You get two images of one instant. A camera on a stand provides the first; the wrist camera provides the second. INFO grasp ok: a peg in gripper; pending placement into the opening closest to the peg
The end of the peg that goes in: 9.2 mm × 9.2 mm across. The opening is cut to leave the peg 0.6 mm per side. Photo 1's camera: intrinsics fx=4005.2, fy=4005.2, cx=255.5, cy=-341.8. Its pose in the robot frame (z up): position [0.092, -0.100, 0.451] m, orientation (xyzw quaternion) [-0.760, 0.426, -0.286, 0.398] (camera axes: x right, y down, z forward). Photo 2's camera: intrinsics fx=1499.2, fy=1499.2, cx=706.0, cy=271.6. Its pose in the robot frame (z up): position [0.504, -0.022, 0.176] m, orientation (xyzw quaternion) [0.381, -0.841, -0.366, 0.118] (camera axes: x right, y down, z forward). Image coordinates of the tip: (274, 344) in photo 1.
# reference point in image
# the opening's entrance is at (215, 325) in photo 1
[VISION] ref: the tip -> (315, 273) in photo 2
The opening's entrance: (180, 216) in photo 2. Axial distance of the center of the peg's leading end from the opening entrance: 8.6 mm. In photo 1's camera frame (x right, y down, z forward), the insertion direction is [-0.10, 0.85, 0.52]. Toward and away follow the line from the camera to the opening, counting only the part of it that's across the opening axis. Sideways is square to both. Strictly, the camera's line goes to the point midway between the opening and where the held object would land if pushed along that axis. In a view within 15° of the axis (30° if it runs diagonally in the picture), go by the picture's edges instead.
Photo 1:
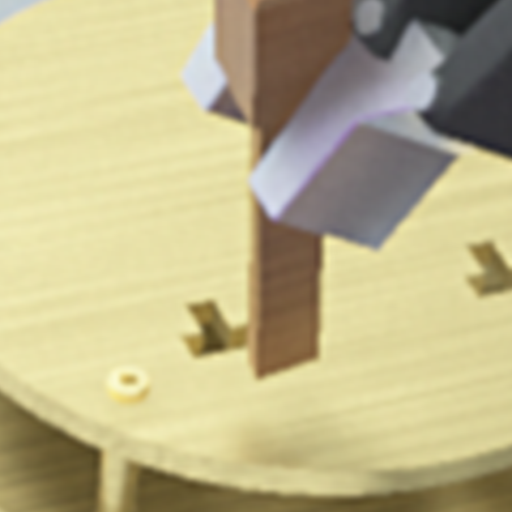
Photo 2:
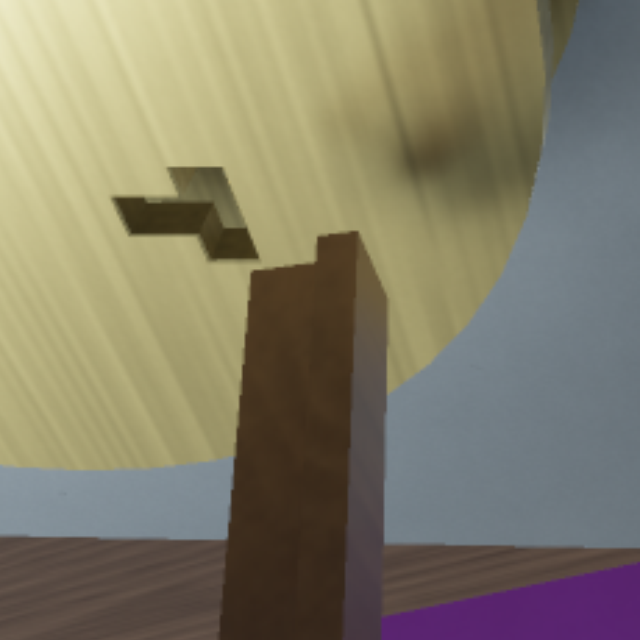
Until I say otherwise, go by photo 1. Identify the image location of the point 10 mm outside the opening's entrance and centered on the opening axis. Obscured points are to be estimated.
(221, 269)

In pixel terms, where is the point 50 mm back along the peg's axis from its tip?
(279, 105)

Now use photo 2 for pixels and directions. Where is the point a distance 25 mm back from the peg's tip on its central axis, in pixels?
(298, 567)

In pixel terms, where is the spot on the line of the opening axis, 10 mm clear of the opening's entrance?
(139, 302)

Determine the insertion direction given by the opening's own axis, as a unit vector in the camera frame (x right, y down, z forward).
[0.08, -0.70, 0.70]

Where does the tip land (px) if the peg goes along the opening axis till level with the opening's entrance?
(342, 200)

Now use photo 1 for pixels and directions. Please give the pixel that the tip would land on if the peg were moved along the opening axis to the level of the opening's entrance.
(268, 392)

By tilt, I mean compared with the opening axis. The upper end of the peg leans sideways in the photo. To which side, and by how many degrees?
Left, 4°

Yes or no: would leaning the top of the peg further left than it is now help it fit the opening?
no

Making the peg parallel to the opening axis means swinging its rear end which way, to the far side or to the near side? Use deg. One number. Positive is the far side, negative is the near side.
+13

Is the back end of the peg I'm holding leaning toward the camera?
Yes.

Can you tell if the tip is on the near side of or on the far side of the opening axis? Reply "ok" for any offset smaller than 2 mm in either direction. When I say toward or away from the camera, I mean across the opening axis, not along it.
Near side

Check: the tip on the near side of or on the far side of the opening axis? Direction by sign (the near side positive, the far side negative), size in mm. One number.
+12.1
